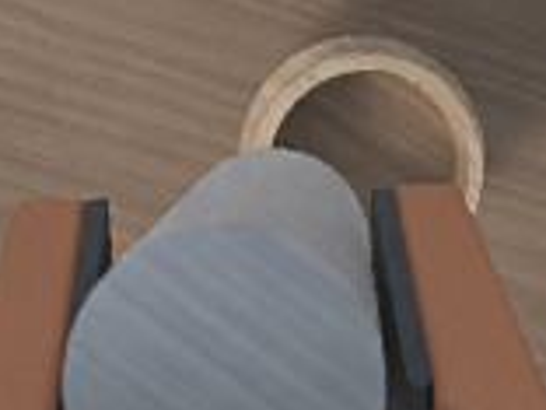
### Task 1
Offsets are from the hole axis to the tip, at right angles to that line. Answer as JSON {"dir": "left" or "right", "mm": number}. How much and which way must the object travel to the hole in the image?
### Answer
{"dir": "right", "mm": 11.8}

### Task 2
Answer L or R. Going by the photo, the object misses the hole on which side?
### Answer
L

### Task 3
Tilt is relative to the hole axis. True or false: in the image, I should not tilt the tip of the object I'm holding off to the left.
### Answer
False

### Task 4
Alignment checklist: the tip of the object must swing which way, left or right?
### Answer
left

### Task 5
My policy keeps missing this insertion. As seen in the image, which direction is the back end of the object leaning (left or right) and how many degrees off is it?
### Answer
Left, 2 degrees

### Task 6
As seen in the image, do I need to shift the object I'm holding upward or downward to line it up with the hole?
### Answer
upward
